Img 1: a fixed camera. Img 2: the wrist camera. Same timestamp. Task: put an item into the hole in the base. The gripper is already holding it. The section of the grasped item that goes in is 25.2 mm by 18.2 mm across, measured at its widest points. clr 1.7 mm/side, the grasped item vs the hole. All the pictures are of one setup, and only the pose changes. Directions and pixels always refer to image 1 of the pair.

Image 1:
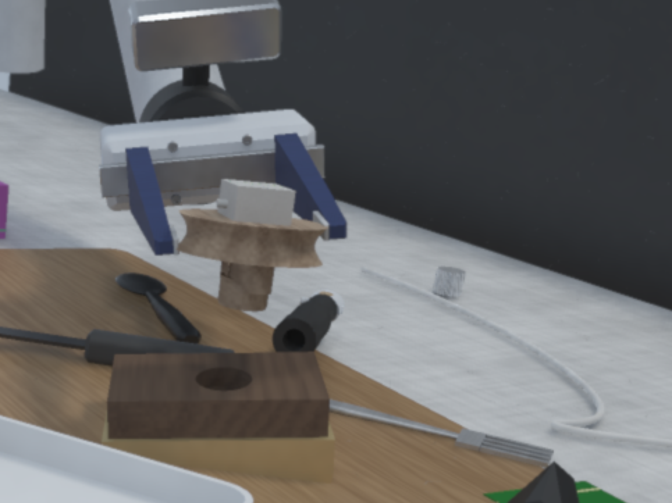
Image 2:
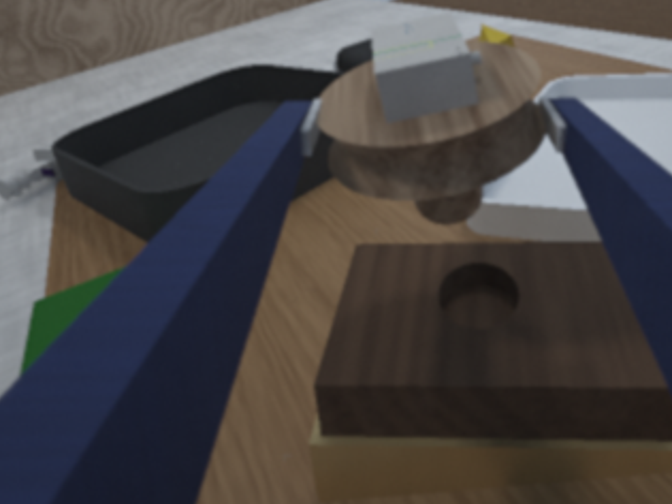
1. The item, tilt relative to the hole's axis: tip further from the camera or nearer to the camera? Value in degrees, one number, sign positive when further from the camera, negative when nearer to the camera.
-6
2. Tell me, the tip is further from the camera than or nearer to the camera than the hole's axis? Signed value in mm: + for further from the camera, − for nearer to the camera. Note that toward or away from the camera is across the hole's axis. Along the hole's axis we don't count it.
-0.3

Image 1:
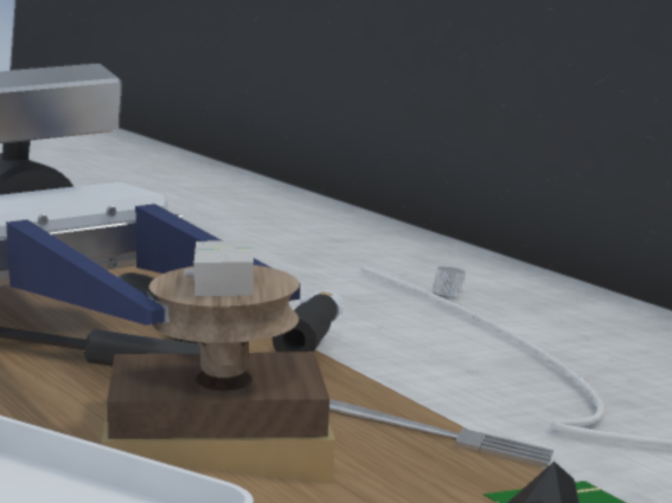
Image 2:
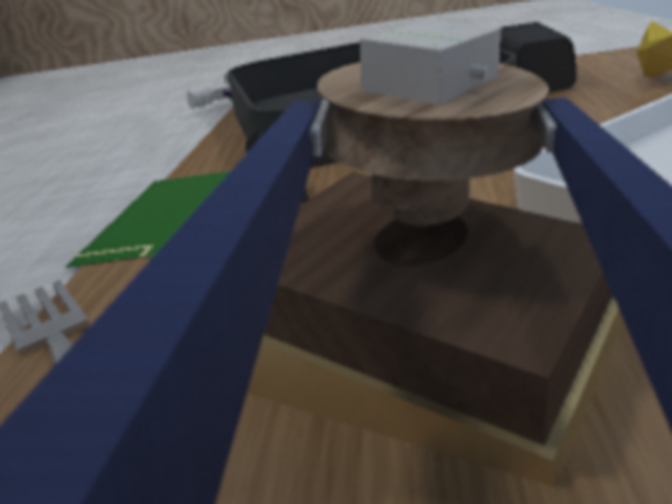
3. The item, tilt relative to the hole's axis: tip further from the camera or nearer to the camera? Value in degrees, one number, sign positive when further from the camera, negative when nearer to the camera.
2
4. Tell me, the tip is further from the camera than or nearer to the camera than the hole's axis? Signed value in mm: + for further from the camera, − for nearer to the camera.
-4.8

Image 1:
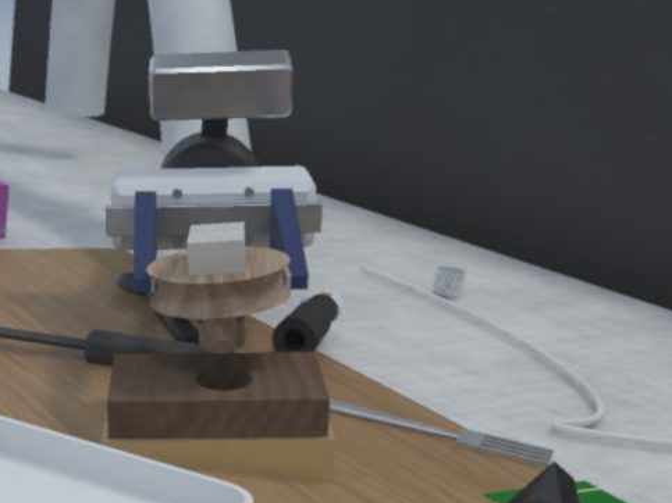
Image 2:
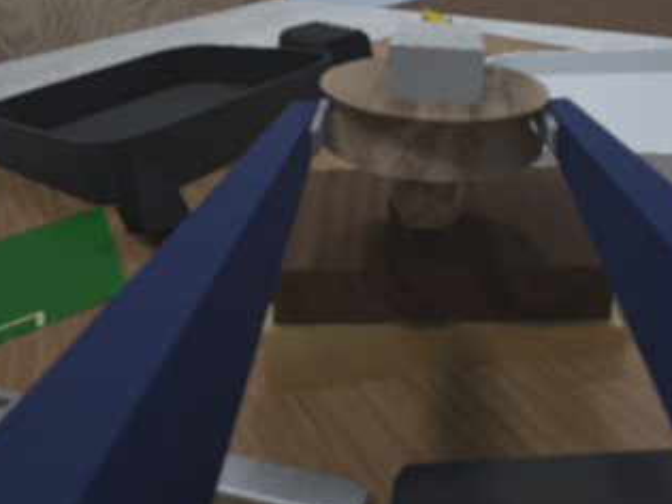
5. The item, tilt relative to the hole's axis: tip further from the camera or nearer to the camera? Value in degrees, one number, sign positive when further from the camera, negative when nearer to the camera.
1
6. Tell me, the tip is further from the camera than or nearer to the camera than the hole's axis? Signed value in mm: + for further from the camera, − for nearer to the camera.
17.7

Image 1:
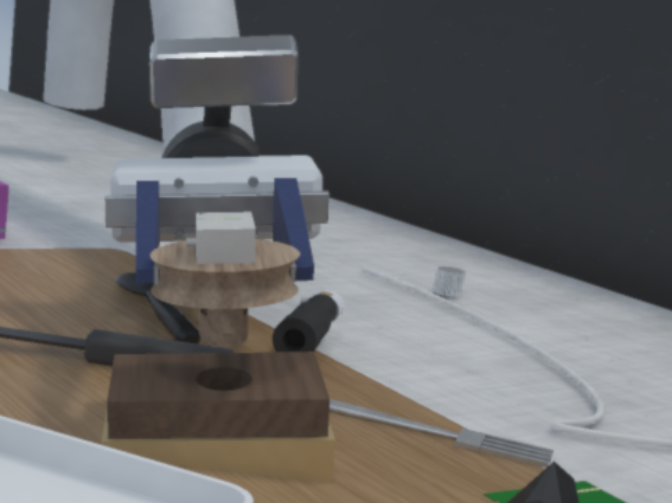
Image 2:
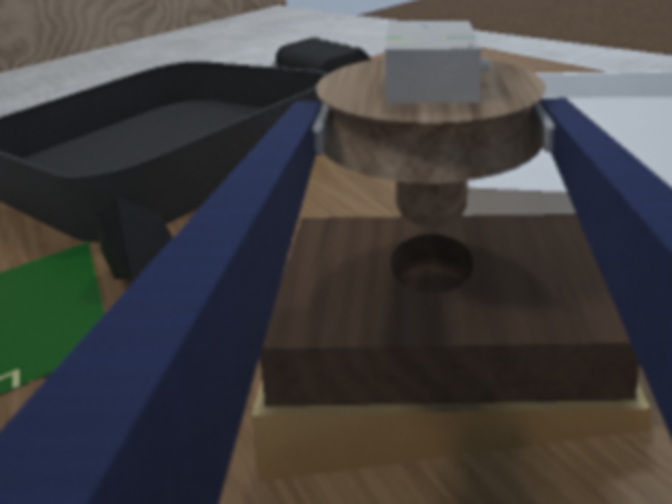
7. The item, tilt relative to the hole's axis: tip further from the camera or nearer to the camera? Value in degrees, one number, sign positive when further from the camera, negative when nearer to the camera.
0
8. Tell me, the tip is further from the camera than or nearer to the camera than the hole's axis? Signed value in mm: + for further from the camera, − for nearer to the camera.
0.0

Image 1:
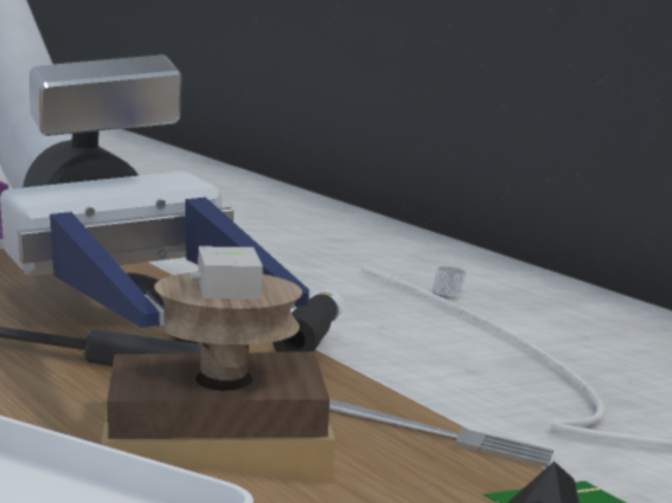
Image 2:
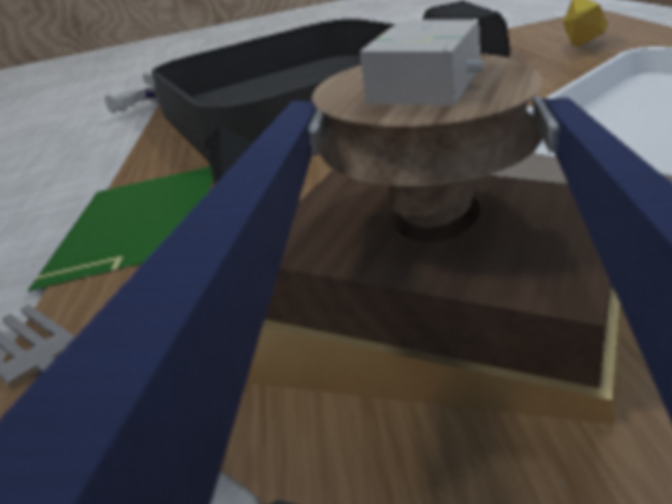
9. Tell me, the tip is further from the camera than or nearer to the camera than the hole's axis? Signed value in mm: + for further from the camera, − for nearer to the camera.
0.8
